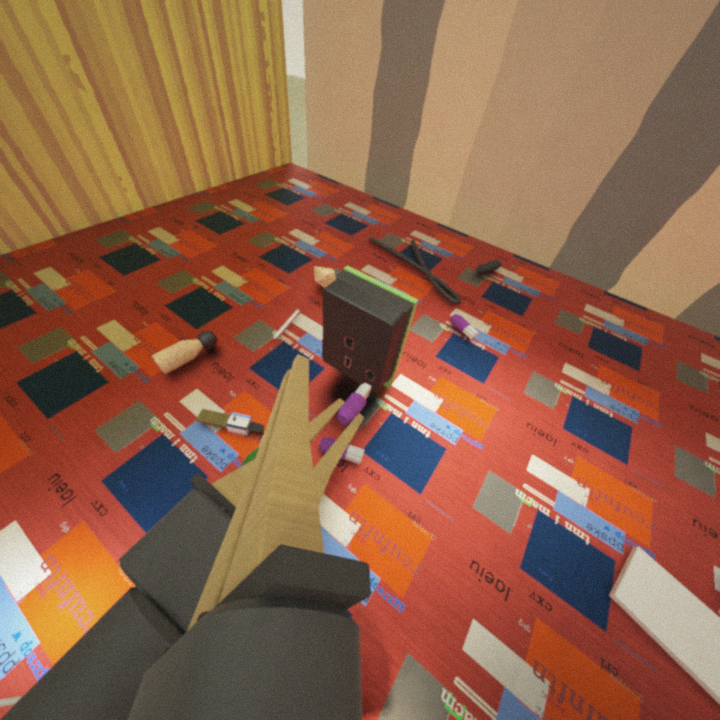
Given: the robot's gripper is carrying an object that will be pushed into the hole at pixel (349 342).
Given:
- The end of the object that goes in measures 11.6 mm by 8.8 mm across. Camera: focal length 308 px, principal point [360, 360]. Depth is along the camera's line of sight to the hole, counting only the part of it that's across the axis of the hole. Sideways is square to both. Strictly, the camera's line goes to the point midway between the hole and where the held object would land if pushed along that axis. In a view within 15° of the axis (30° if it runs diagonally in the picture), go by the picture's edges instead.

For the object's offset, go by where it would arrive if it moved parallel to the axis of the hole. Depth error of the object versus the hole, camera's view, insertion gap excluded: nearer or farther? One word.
farther
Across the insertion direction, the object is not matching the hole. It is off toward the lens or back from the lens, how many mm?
Back from the lens, 5.0 mm.
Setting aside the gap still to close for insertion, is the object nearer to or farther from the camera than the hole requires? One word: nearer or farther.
farther
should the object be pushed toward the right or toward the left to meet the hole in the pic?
toward the left
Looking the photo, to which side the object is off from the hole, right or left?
Right
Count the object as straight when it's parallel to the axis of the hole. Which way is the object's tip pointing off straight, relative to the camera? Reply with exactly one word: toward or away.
away
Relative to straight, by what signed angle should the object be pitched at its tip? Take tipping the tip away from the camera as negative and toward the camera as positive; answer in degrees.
+10°
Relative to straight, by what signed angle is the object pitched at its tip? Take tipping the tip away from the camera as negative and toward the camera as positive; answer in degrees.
-10°
